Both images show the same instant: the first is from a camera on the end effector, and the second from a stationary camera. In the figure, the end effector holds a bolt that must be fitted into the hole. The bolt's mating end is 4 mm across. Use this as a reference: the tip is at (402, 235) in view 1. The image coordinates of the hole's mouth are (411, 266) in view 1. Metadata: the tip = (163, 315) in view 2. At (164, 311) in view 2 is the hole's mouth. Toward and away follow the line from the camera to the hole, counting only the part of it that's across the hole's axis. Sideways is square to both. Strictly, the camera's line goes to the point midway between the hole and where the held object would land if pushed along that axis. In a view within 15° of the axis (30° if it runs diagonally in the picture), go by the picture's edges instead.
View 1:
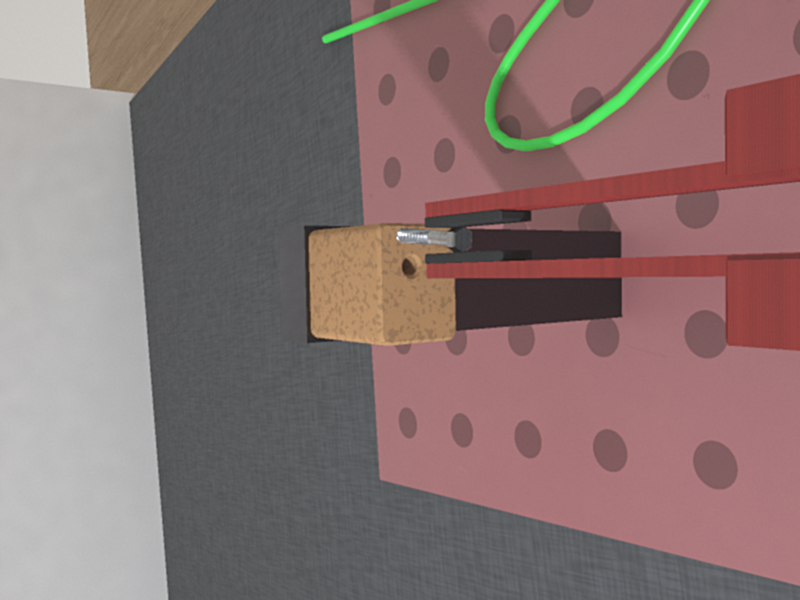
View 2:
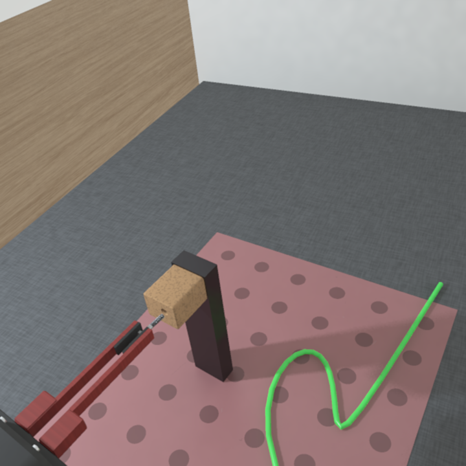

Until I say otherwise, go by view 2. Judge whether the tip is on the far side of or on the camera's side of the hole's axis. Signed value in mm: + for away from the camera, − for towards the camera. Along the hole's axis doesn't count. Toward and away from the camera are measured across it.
-12.5
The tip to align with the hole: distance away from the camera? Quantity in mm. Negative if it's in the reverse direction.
12.5
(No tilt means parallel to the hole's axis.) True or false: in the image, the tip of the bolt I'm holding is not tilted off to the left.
True
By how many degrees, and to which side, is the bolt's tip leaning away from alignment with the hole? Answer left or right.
4 degrees, right
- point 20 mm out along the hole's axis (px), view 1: (456, 264)
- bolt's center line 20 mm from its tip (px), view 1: (450, 238)
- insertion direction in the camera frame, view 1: [-0.58, -0.02, 0.81]
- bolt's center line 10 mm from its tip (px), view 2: (153, 323)
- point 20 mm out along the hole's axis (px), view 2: (148, 328)
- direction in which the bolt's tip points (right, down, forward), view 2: [0.65, -0.55, 0.53]
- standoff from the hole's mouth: 8.8 mm
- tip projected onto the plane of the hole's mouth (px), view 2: (170, 308)
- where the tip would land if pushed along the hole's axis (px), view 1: (383, 236)
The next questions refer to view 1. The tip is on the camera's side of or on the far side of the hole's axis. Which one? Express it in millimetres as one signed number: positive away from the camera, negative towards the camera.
-9.1
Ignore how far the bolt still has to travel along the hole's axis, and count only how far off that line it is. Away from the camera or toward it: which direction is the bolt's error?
Toward the camera.
